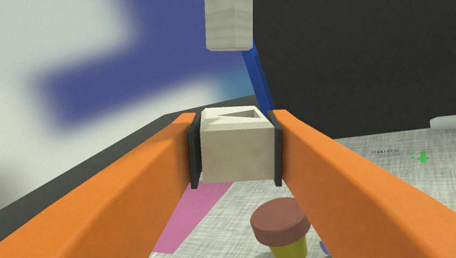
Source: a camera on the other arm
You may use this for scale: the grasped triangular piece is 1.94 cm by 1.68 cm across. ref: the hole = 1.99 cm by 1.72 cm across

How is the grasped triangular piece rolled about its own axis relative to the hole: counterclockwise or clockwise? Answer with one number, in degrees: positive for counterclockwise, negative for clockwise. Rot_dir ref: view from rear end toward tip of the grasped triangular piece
-27

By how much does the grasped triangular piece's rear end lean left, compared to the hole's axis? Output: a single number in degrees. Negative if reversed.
-1

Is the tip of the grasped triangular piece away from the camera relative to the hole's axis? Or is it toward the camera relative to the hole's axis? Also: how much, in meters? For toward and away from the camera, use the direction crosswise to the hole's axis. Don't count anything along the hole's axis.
toward, 0.0003 m
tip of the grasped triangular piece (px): (231, 50)
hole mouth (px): (243, 114)
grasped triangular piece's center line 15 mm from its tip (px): (230, 10)
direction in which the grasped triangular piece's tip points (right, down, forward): [0.02, 0.97, 0.23]

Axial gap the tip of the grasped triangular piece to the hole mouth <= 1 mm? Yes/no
no
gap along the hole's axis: 0.0259 m
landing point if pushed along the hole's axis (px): (233, 114)
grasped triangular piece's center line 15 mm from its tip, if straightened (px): (230, 10)
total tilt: 1 degree
